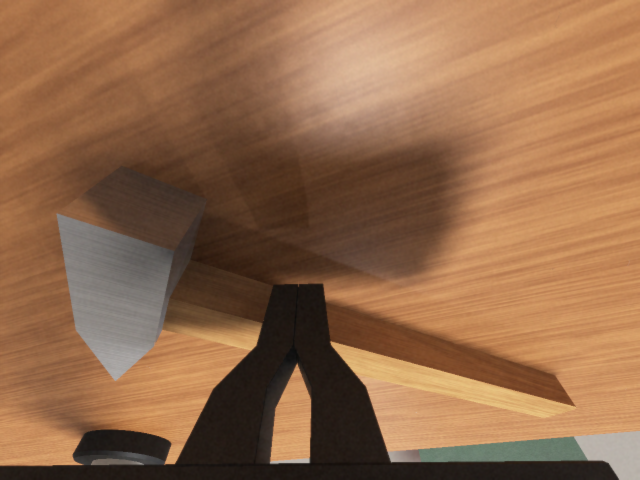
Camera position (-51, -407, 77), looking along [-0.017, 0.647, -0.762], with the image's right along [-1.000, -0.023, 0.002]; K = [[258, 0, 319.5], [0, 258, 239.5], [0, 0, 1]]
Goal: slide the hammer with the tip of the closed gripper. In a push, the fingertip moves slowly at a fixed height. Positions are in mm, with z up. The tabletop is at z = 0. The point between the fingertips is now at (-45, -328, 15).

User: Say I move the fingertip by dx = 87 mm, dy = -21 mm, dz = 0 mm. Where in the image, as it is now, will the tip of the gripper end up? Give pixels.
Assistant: (27, 251)

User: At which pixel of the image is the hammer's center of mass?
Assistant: (190, 300)

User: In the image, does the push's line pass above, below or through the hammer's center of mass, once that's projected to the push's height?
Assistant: Above it

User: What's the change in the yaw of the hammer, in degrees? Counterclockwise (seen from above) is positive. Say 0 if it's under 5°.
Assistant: 34

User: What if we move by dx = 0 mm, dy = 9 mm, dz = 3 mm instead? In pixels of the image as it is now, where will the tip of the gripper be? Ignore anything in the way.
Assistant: (299, 315)
